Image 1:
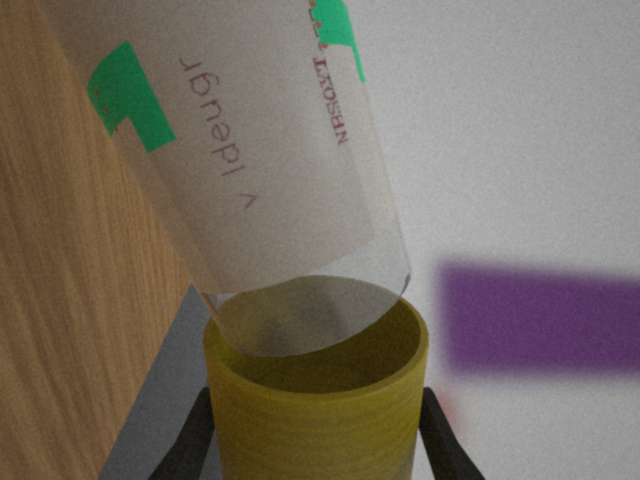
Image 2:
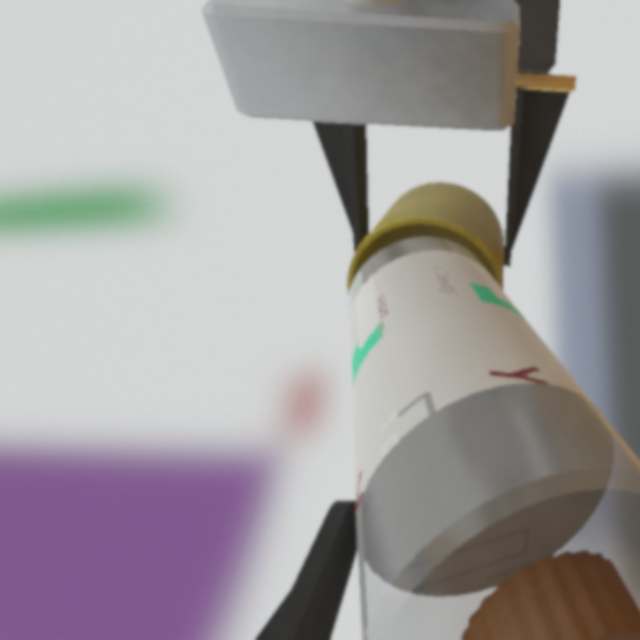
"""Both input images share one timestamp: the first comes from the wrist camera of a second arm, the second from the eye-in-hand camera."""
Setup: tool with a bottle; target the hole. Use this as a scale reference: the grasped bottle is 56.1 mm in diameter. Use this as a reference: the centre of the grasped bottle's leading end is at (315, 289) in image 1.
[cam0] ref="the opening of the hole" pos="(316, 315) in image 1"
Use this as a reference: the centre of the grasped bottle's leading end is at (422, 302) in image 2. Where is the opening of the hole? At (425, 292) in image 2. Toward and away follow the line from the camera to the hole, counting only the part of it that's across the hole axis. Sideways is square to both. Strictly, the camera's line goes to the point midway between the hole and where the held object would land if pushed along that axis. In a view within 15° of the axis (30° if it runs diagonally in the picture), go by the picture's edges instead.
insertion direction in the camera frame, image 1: [0.01, 0.96, 0.29]
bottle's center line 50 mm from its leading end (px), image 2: (449, 373)
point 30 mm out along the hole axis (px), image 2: (412, 332)
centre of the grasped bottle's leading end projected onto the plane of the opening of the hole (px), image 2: (425, 292)
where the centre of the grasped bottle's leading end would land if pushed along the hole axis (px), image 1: (316, 315)

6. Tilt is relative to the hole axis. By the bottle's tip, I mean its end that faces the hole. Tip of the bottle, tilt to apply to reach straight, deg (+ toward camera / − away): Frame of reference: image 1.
3°

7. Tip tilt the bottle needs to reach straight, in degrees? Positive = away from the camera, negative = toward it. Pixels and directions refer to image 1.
-3°

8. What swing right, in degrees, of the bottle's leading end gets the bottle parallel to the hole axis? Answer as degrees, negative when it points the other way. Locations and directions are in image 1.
-19

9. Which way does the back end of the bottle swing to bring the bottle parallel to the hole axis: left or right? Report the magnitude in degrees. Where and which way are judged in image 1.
right, 19°

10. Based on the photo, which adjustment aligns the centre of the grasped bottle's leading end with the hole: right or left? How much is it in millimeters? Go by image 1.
0.0 mm

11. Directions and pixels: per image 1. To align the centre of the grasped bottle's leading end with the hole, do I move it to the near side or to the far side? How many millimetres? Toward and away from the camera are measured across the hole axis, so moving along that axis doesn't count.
far side, 0.2 mm

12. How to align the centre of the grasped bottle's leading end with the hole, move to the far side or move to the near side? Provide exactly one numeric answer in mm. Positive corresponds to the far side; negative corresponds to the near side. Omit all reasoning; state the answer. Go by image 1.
0.2
